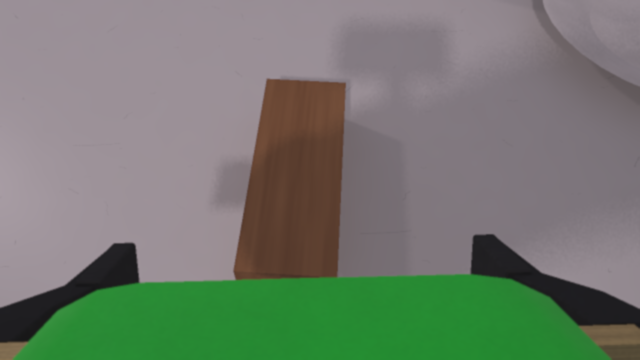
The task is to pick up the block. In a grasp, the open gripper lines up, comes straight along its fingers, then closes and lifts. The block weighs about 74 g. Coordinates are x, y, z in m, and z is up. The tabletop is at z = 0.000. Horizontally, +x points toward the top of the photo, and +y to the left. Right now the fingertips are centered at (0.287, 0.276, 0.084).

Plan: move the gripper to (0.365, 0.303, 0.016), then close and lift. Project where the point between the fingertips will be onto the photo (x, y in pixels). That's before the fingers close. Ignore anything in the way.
(251, 179)

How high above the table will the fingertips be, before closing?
0.016 m

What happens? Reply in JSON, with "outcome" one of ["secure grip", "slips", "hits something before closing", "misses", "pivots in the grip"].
{"outcome": "secure grip"}

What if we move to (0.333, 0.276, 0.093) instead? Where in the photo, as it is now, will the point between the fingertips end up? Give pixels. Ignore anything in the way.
(308, 120)

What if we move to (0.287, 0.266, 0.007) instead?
(331, 351)

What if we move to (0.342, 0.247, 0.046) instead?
(381, 183)

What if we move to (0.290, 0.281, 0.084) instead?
(286, 254)

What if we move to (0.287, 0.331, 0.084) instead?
(108, 262)

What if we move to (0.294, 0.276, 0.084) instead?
(306, 240)

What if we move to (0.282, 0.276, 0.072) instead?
(306, 295)

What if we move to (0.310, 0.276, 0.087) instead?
(307, 188)
